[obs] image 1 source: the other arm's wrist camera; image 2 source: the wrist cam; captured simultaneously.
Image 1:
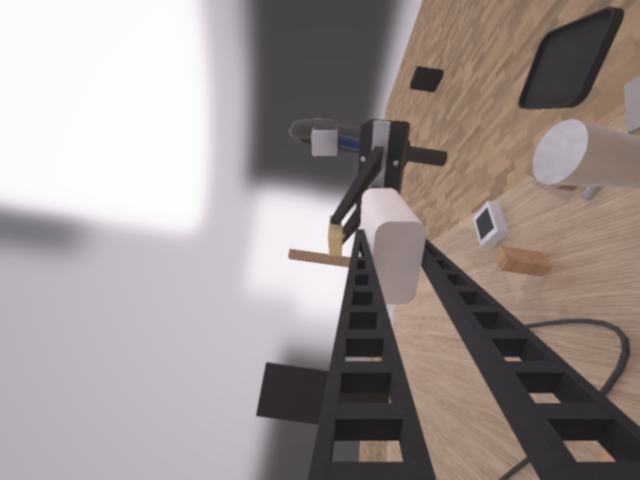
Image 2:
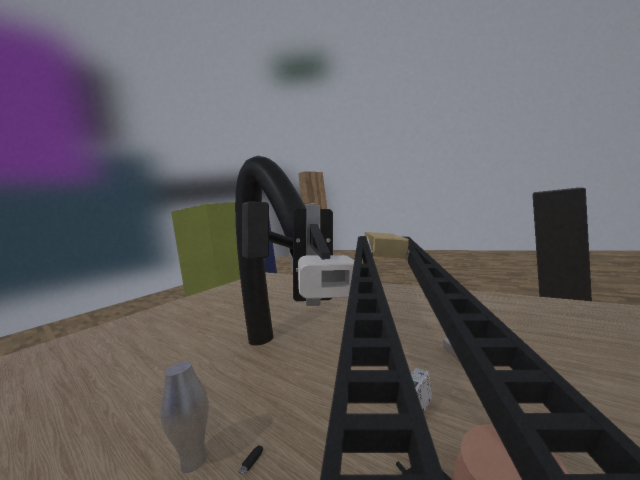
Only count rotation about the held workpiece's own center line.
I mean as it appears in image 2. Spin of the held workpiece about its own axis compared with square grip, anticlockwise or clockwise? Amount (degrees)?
4 deg clockwise
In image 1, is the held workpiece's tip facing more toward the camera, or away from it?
Toward
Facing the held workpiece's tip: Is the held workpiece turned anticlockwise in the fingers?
Yes
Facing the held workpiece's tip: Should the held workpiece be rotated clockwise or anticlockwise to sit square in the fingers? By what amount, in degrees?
4 deg clockwise
